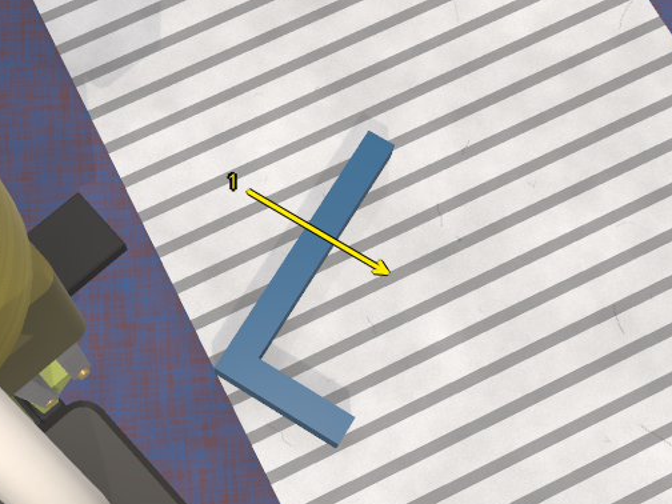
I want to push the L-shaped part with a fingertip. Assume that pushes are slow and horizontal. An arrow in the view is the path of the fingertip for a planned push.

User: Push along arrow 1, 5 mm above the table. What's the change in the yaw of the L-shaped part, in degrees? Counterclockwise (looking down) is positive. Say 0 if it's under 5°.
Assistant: -38

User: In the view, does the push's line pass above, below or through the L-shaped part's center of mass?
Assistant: Above it

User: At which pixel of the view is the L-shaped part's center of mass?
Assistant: (303, 296)

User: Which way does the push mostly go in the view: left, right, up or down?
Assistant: right

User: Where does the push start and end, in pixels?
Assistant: From (248, 191) to (386, 272)
